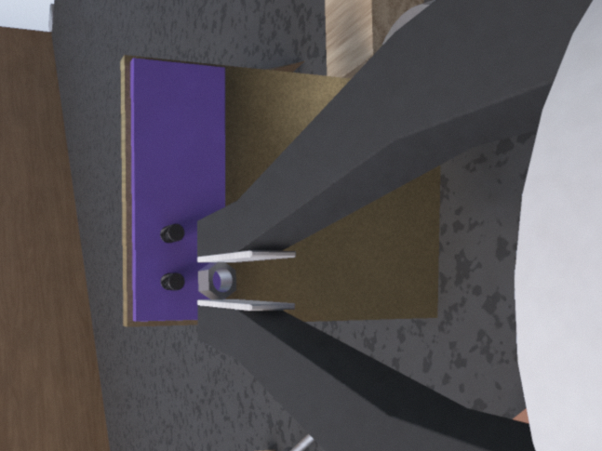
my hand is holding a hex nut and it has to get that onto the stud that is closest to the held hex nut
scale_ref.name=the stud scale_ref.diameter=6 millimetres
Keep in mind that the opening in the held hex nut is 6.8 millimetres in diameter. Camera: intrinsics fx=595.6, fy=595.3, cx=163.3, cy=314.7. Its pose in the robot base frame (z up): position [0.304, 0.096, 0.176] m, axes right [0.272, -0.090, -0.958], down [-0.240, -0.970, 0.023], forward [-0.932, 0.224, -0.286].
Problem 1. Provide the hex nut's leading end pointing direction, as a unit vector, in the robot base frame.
[-0.94, 0.21, 0.27]
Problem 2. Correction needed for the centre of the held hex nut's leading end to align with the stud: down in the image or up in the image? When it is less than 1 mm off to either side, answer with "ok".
ok
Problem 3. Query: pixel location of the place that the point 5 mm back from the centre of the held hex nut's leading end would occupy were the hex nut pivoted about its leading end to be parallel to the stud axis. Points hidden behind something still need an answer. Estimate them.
(218, 281)
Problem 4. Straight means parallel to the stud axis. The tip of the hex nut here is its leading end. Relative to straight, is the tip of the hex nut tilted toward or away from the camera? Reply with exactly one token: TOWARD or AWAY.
TOWARD
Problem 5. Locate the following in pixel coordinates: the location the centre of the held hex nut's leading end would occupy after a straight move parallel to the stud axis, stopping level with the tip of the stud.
(180, 281)
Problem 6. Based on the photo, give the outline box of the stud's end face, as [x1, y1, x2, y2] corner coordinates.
[168, 272, 185, 290]
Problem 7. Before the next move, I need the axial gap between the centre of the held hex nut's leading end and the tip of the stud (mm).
28.2 mm
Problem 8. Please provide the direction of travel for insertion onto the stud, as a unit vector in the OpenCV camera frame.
[-0.29, -0.05, 0.96]
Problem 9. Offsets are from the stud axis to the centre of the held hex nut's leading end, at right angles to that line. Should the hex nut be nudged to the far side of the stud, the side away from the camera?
No
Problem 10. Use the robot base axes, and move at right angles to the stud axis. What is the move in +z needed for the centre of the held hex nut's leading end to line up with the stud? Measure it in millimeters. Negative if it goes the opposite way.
1.2
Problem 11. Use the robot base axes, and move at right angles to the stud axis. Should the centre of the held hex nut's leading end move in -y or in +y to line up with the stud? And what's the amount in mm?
0.0 mm
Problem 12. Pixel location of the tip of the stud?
(176, 281)
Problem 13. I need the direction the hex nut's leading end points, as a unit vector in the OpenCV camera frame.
[-0.53, 0.03, 0.85]
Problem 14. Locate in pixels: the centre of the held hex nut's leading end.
(211, 281)
